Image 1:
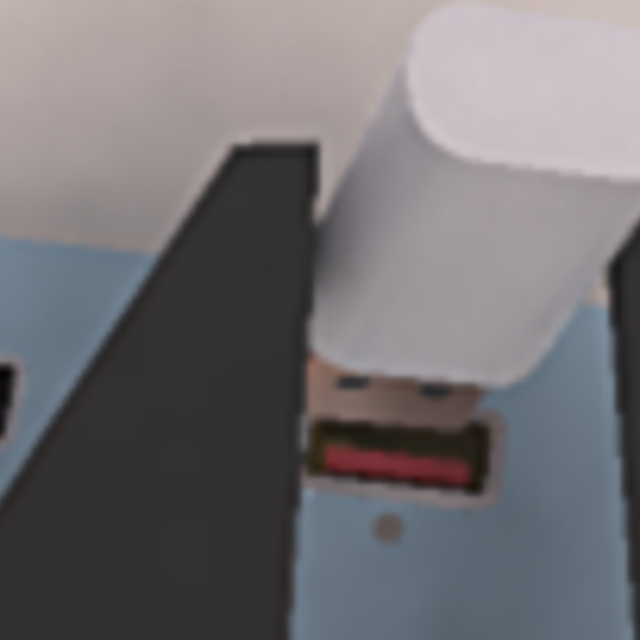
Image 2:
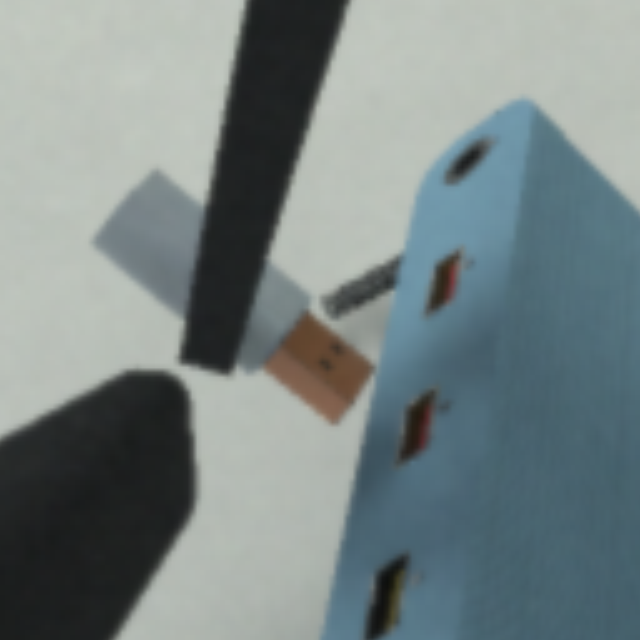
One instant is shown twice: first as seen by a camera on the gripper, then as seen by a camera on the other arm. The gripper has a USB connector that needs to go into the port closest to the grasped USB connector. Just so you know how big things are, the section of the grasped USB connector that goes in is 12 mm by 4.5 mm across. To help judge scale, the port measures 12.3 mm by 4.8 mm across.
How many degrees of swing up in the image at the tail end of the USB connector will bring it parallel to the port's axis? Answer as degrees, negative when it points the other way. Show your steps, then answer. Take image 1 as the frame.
Tip at (371, 390)
30 mm back along its center line: (504, 168)
If it were straight, that would be at (366, 261)
The difference has a component of 103.3 px up in the image
At about 17.9 px/mm, that's 103.3 / 17.9 = 5.8 mm
Its tail end leans asin(5.8 / 30) = 11° that way, so its tip points down in the image
Answer: -11
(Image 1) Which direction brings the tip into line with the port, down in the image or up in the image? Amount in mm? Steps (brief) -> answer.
Tip at (371, 390), port at (398, 449)
Gap along the axis ≈ 9.5 mm
Pushed straight in, it lands at (372, 422)
Its miss has a component of 26.6 px up in the image
Scale that way ≈ 15.06 px/mm
Offset = 26.6 / 15.06 = 1.8 mm
Answer: Down, 1.8 mm
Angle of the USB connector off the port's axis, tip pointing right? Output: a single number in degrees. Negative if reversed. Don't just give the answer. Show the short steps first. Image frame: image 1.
Tip at (371, 390)
30 mm back along its center line: (504, 168)
If it were straight, that would be at (366, 261)
The difference has a component of 136.9 px right
At about 18.37 px/mm, that's 136.9 / 18.37 = 7.5 mm
Its tail end leans asin(7.5 / 30) = 14° that way, so its tip points left
Answer: -14
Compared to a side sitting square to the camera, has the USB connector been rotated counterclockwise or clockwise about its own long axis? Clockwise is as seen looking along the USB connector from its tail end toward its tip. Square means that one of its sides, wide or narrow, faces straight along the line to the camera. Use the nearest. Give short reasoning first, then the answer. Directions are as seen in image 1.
Across its tip, its midline runs from (279, 380) to (461, 399)
Square to the camera, that would run from (292, 340) to (451, 440)
So it's rolled about 28° counterclockwise
Answer: Counterclockwise
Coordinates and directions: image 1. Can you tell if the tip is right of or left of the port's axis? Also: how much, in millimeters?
Left, 1.8 mm
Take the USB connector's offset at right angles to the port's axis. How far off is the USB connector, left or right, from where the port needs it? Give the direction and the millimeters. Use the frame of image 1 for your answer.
1.8 mm left
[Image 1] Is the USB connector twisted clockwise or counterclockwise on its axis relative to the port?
Counterclockwise
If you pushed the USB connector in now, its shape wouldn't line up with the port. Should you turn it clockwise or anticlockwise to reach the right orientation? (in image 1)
Turn it clockwise.
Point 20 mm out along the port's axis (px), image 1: (398, 380)
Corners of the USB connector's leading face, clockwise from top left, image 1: (280, 347), (460, 366), (461, 432), (278, 414)
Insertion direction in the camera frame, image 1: [-0.04, 0.46, 0.89]
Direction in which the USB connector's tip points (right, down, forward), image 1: [-0.28, 0.60, 0.75]
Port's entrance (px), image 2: (417, 426)
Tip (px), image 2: (356, 396)
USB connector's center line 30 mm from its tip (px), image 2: (175, 248)
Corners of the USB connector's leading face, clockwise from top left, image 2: (377, 365), (353, 404), (333, 427), (358, 388)
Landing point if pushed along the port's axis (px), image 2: (406, 441)
